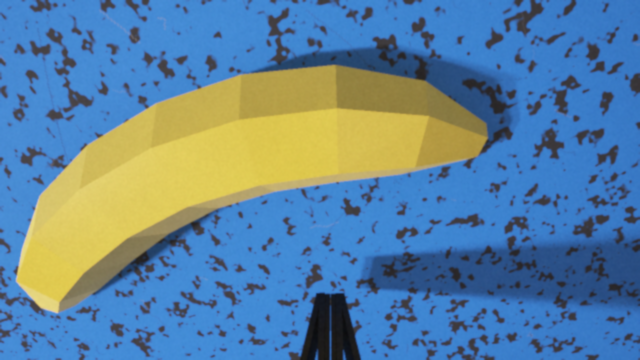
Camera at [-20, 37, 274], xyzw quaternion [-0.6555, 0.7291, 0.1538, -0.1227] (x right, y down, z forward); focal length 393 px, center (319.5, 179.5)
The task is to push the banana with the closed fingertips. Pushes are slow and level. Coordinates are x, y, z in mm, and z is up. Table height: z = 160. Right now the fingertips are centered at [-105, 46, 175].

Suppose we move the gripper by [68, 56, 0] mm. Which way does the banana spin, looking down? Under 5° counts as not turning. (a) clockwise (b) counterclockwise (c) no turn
a

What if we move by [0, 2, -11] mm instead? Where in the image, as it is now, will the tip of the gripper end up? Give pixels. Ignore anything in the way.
[325, 286]
